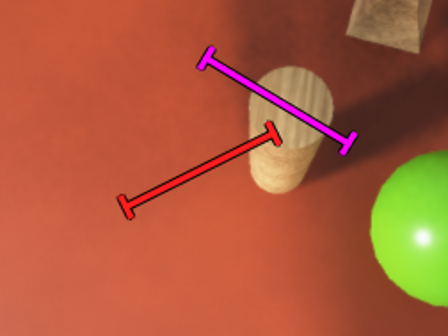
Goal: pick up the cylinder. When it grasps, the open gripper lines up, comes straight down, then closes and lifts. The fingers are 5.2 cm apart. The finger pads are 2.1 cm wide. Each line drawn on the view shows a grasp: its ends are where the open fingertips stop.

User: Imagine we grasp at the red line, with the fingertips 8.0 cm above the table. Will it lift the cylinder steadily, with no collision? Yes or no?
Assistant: No
